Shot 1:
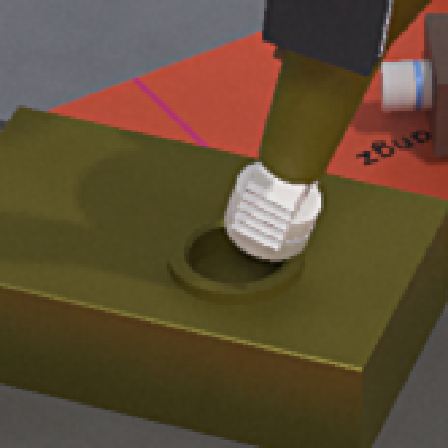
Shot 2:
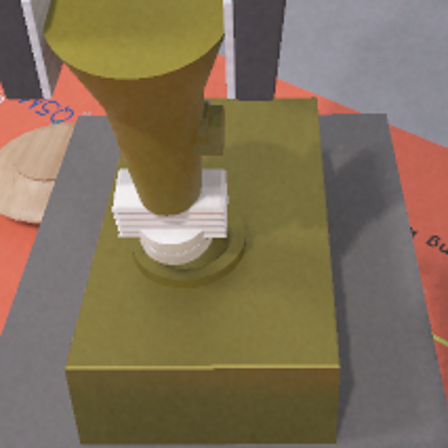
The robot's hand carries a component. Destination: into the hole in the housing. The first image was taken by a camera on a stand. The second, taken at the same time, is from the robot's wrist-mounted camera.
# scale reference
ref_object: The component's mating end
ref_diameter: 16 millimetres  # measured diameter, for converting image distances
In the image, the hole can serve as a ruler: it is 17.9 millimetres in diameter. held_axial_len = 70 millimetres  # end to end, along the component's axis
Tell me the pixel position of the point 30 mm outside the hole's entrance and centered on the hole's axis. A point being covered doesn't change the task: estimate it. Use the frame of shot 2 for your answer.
[180, 131]

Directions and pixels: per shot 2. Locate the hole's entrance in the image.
[188, 236]

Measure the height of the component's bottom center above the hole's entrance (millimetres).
7.6 mm

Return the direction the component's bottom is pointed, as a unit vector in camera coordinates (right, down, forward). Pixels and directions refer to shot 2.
[0.00, 0.68, 0.73]

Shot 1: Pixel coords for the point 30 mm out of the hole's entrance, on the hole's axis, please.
[234, 119]

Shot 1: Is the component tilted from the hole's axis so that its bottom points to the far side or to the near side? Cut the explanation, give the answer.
Far side

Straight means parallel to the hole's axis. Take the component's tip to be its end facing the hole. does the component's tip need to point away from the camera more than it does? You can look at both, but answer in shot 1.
no

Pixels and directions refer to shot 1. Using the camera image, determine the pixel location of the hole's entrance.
[235, 250]

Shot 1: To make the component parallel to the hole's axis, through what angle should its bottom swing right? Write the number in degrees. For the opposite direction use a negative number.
+16

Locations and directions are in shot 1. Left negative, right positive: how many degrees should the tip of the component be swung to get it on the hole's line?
16°

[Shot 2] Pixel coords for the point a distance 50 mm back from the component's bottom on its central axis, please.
[152, 87]

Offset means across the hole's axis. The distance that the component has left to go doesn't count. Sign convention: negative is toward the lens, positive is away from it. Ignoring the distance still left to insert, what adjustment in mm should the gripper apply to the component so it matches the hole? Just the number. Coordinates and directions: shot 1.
3.7

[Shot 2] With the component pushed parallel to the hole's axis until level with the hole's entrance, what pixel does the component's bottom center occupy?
[179, 257]

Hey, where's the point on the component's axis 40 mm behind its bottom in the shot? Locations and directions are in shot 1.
[327, 69]

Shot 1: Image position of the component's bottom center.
[265, 230]

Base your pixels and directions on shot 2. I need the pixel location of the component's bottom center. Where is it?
[177, 232]

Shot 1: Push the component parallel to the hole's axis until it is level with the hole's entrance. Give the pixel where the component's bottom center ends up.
[265, 262]

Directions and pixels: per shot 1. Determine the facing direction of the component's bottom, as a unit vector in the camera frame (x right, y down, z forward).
[-0.27, 0.61, 0.75]
